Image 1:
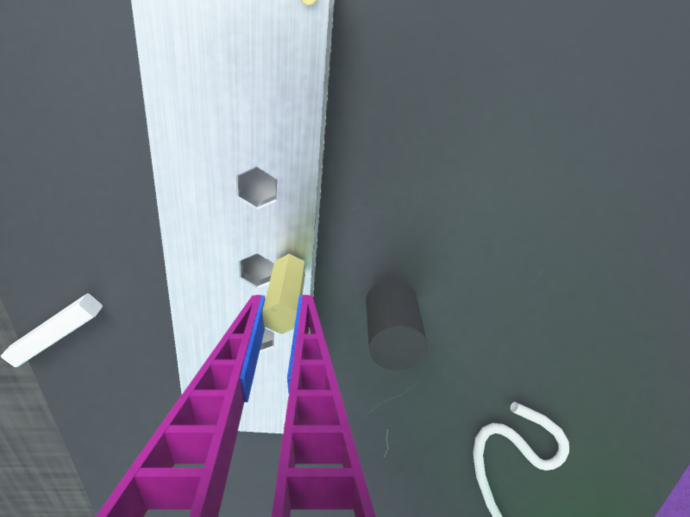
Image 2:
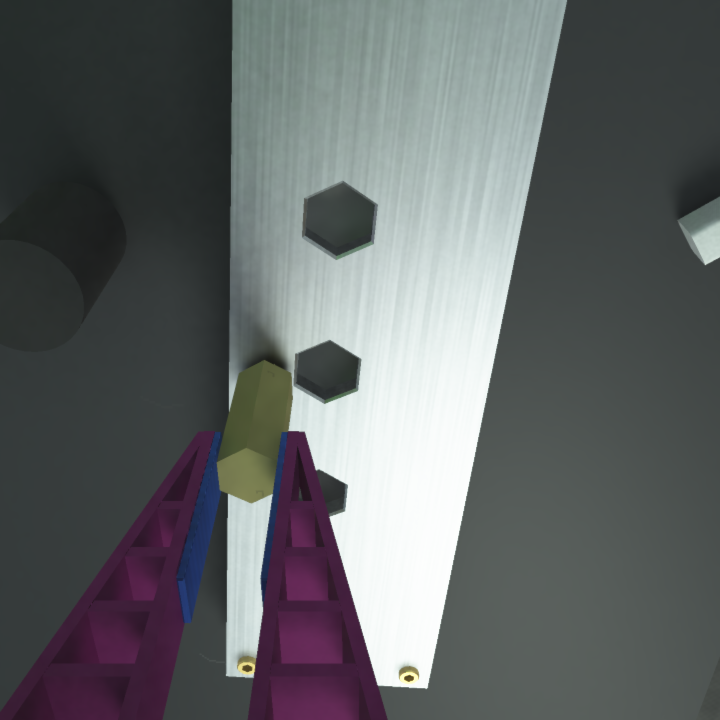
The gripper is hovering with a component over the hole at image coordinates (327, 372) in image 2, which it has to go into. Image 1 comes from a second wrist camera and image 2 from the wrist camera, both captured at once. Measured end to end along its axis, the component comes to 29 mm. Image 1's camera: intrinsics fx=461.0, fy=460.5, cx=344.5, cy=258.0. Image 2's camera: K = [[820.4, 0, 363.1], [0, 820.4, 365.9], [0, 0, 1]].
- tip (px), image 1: (290, 268)
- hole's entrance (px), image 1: (257, 271)
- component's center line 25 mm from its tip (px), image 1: (281, 311)
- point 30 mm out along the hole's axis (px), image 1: (241, 324)
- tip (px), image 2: (266, 385)
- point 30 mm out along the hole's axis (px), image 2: (320, 465)
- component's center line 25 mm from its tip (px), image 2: (251, 463)
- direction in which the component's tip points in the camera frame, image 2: [0.00, -0.52, 0.86]
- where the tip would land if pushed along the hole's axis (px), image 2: (266, 381)
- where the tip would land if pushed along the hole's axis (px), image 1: (290, 266)

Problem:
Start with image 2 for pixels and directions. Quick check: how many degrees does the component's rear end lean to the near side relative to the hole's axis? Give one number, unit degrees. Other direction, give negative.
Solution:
0.0

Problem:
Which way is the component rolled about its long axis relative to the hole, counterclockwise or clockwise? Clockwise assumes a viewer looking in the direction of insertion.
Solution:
counterclockwise

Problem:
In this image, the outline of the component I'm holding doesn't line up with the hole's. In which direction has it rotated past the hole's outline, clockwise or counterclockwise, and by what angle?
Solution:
Counterclockwise, 5.3°.

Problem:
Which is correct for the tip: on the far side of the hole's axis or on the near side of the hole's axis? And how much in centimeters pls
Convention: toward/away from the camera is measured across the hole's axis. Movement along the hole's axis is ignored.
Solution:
far side, 0.40 cm

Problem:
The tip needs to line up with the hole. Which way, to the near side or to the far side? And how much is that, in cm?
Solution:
near side, 0.40 cm

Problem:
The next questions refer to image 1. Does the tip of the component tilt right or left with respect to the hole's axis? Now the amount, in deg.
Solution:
0.0°
